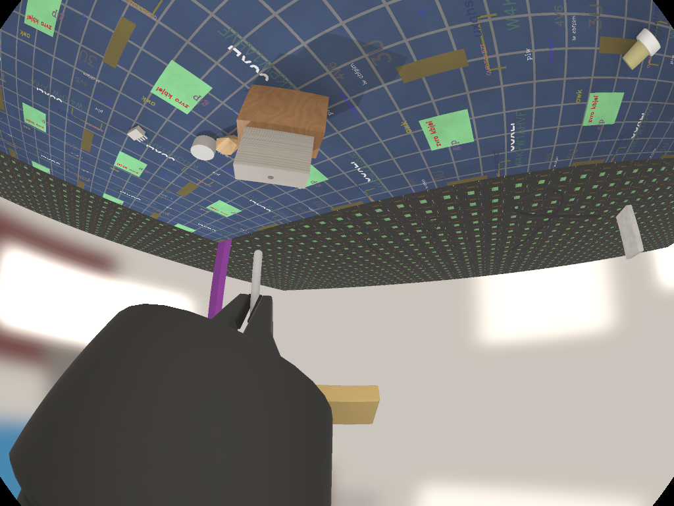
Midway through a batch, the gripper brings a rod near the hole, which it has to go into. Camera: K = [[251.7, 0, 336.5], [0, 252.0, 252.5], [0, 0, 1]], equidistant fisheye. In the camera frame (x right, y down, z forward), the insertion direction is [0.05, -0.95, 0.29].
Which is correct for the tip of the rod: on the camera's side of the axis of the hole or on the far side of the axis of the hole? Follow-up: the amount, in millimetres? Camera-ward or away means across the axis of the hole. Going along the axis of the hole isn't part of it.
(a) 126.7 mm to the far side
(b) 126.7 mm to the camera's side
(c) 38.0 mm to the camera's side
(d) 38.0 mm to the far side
c
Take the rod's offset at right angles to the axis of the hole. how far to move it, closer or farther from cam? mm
farther, 38.0 mm
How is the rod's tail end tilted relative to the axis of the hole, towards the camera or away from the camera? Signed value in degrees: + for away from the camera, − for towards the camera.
1
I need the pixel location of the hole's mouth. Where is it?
(270, 177)
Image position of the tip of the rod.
(258, 250)
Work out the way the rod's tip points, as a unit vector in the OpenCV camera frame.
[0.01, -0.97, 0.26]
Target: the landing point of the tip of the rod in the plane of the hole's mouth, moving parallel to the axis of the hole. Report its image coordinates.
(277, 146)
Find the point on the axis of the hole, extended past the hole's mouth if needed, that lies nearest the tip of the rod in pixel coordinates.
(256, 265)
